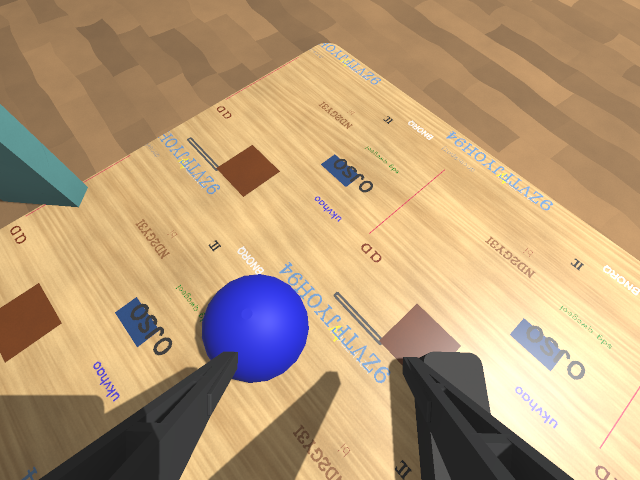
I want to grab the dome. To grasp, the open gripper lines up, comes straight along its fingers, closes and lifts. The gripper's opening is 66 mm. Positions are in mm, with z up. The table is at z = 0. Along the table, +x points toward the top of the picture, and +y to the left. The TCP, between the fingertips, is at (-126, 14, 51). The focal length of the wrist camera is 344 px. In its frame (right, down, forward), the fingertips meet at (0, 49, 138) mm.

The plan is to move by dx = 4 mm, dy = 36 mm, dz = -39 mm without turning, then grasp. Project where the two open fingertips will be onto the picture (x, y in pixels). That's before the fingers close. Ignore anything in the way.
(184, 361) and (313, 365)

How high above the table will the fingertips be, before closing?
12 mm

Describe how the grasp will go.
It slips out as the fingers close.
